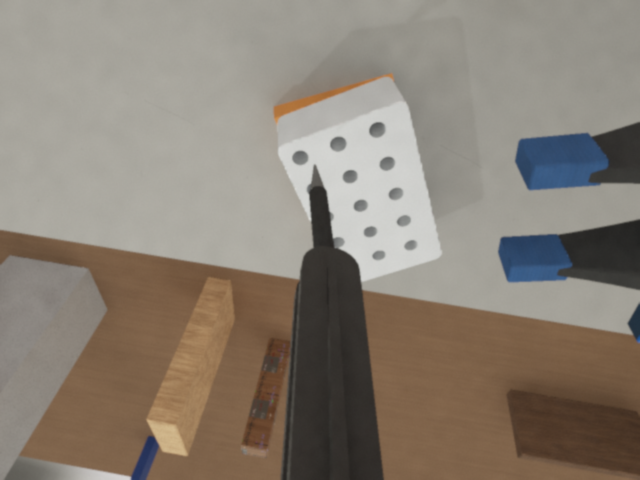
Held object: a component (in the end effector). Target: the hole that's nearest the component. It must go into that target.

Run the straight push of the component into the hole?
No. Swing the component's back end 5° toward the camera, pivoting on its leading end. Shift the component 7 mm left and 1 mm away from the camera. Then push it straight in.
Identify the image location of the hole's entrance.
[300, 158]
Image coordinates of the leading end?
[314, 165]
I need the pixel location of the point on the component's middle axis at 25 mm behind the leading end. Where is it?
[318, 196]
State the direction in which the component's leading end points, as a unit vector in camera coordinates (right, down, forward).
[-0.07, -0.71, 0.70]
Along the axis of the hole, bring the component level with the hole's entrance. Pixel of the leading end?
[313, 154]
